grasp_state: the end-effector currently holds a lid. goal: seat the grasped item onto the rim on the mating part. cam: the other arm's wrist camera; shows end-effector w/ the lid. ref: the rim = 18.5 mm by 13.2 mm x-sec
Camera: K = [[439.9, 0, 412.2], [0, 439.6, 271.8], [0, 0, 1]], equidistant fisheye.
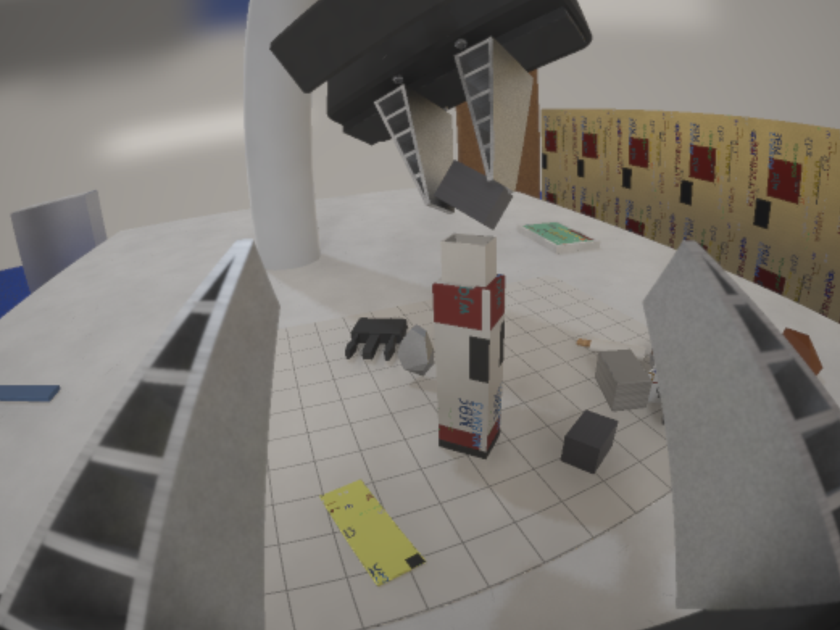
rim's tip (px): [468, 239]
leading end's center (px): [464, 213]
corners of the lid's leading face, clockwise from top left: [433, 195], [448, 204], [493, 230], [482, 224]
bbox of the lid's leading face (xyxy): [433, 195, 493, 230]
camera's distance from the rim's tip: 17.4 cm
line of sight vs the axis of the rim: 74.1°
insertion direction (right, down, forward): [0.06, 0.94, 0.34]
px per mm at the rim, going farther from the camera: 0.7
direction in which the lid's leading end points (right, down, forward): [-0.49, 0.85, 0.18]
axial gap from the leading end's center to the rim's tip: 9.1 mm
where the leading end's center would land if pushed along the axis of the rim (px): [464, 235]
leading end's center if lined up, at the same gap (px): [468, 216]
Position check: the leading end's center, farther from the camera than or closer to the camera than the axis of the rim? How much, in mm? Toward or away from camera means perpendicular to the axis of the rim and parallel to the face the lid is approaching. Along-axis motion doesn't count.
Unclear from this view: somewhere between 4.0 mm farther and 14.0 mm farther. I'd look again from closer, or from another side.
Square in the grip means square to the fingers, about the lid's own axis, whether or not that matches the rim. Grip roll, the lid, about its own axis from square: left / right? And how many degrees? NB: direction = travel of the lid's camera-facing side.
right, 21.1°
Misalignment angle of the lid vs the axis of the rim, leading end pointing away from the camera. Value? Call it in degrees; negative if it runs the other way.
-12.5
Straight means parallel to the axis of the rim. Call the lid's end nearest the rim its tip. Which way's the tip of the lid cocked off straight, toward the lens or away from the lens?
Toward
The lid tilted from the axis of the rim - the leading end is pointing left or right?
left
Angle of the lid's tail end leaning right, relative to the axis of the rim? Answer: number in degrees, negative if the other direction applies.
31.8
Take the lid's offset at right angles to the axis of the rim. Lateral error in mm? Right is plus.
-1.5 mm
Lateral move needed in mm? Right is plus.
1.5 mm
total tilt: 34.0°
